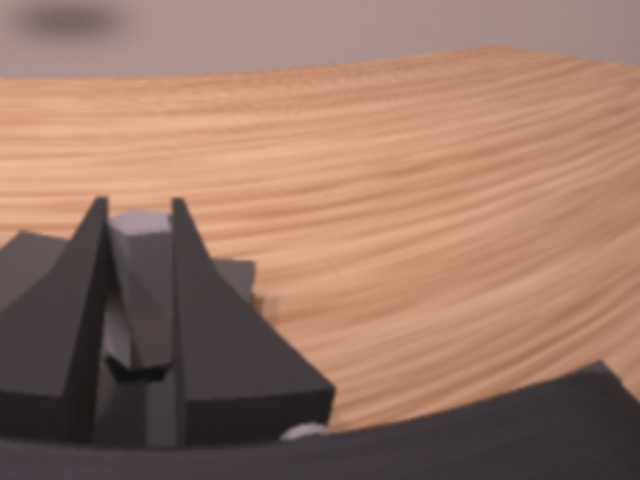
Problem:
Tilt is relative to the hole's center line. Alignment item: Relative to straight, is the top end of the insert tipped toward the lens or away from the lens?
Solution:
The top end is tipped 5° away from the lens.
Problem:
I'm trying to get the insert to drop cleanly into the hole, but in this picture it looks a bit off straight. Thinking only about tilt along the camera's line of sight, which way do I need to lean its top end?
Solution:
Toward the camera
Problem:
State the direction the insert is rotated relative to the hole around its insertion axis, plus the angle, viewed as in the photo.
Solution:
counterclockwise, 14°
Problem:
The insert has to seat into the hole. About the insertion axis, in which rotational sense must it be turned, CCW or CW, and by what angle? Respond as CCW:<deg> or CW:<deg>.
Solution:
CW:14
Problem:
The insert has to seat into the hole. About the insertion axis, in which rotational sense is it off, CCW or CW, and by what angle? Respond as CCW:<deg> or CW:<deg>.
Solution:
CCW:14
